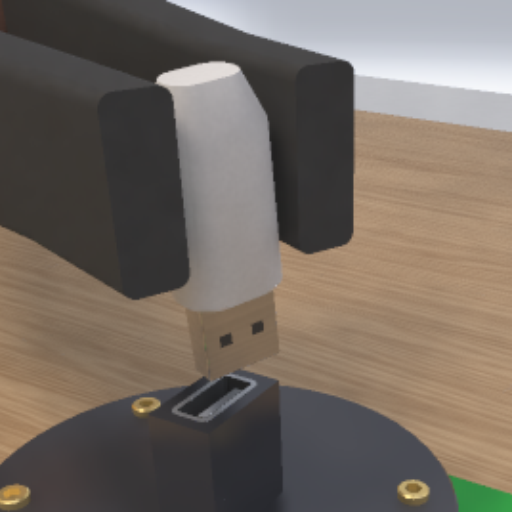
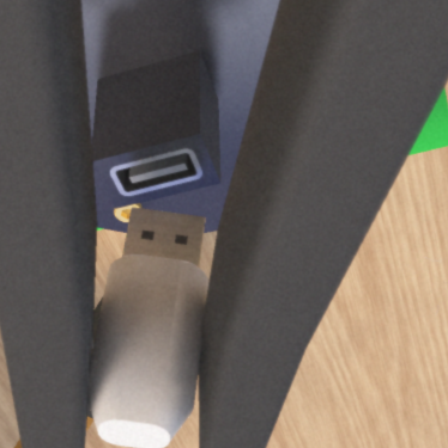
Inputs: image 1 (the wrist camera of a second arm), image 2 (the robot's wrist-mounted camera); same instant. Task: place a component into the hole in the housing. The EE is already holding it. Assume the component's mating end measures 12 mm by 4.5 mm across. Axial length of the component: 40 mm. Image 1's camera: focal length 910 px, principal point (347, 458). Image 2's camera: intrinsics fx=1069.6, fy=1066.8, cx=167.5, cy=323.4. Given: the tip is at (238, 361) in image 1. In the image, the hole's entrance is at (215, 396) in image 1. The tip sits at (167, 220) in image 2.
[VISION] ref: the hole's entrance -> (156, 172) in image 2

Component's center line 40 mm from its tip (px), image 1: (199, 78)
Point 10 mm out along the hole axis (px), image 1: (210, 337)
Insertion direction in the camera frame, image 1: [-0.01, 0.83, 0.55]
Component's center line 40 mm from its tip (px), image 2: (134, 432)
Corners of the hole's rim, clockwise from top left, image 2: (114, 170), (188, 151), (198, 174), (125, 192)
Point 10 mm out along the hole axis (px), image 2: (155, 216)
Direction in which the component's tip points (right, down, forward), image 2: [0.12, -0.79, 0.60]
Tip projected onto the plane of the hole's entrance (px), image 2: (168, 190)
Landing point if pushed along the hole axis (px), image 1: (240, 402)
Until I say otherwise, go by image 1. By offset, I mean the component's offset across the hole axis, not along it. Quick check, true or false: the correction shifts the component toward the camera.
False
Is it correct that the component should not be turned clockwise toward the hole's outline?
Yes
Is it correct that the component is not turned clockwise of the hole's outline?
No
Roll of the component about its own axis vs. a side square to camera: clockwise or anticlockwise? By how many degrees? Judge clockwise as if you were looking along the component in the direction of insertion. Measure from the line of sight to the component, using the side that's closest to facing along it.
Anticlockwise, 28°
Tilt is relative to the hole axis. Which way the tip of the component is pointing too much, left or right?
It points too much to the right.
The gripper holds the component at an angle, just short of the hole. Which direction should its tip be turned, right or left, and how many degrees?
Left, 4 degrees
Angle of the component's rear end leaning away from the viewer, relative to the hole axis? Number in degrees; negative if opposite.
-5
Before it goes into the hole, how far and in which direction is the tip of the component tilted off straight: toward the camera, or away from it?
5° away from the camera
